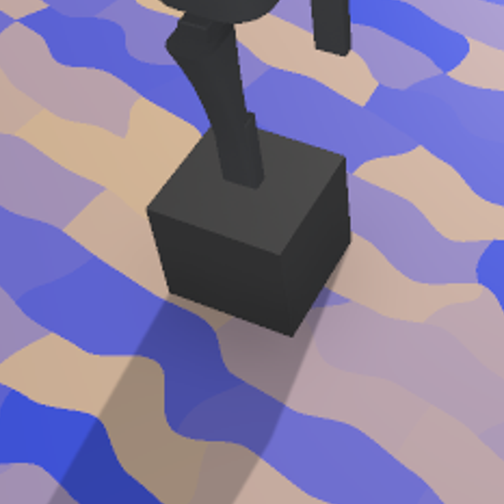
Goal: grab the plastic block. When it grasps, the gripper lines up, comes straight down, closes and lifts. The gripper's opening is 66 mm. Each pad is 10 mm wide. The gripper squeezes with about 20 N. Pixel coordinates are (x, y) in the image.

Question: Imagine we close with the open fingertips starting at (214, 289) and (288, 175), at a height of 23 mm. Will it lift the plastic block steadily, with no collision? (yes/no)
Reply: yes
